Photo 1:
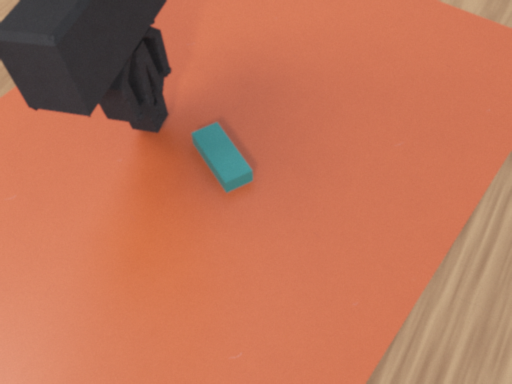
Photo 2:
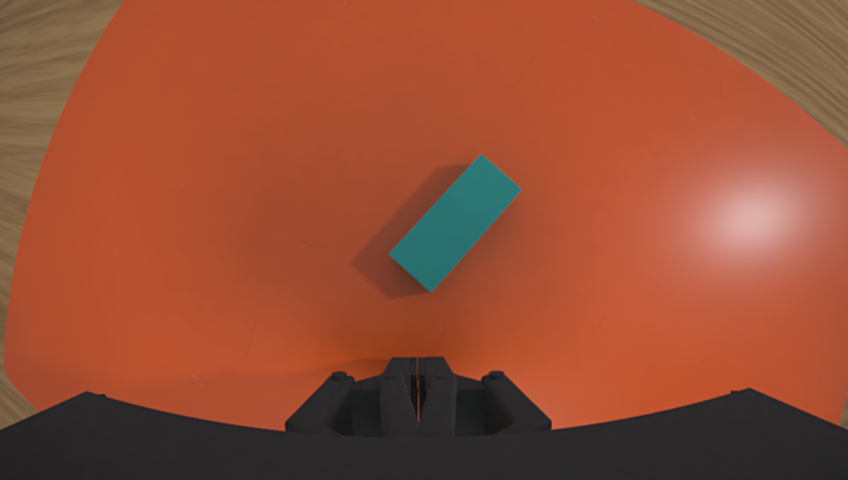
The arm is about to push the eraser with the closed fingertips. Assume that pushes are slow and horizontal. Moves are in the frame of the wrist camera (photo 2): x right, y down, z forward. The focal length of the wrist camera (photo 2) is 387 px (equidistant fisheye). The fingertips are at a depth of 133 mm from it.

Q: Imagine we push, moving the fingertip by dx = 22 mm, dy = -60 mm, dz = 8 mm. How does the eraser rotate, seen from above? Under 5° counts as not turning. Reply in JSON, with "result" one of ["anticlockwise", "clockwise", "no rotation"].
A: {"result": "no rotation"}

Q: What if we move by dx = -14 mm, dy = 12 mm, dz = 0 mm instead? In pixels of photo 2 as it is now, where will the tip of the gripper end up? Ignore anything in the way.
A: (381, 412)

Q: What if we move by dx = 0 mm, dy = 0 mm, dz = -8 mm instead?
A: (417, 391)

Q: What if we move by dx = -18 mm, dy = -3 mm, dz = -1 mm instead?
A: (367, 376)

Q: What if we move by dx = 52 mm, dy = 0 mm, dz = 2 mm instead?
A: (556, 376)

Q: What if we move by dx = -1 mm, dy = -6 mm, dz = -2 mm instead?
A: (414, 371)
